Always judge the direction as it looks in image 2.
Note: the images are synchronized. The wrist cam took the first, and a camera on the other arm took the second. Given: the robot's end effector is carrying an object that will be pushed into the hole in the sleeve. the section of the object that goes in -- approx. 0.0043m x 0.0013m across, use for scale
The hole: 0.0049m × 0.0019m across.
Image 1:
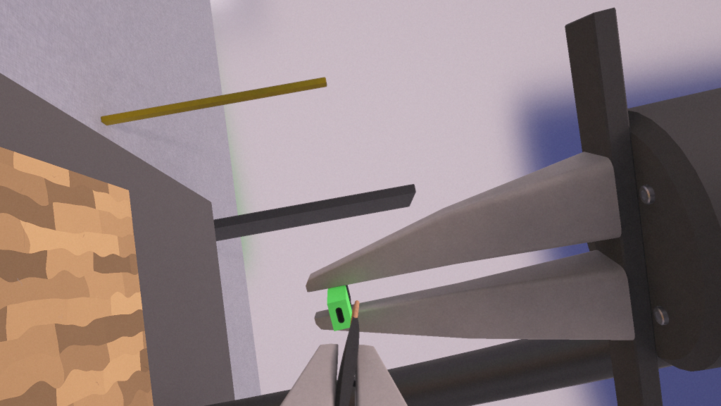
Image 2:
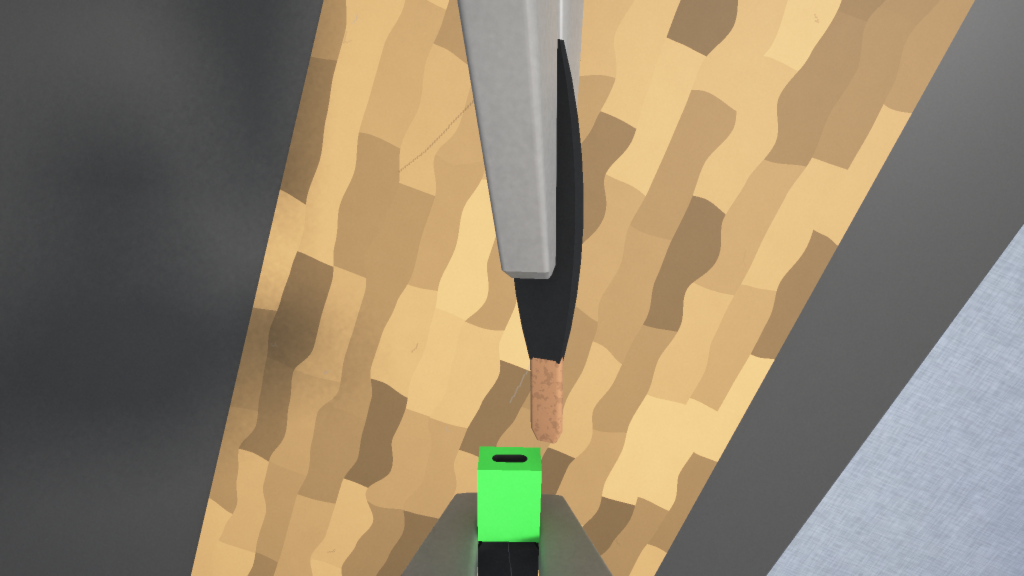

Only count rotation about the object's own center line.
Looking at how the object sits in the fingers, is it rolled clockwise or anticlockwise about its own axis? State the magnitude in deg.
12 degrees clockwise
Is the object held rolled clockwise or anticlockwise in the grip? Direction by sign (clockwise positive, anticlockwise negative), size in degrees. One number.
+12
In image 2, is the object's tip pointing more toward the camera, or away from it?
away
